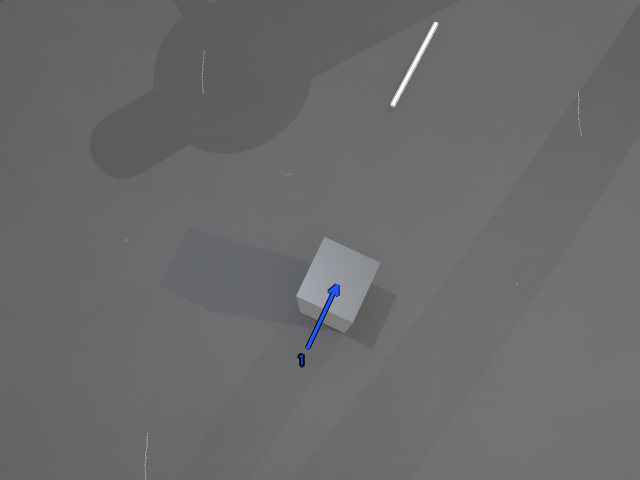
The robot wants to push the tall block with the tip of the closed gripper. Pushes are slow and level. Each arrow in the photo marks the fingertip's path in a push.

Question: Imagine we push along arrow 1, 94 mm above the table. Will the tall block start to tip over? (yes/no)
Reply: yes
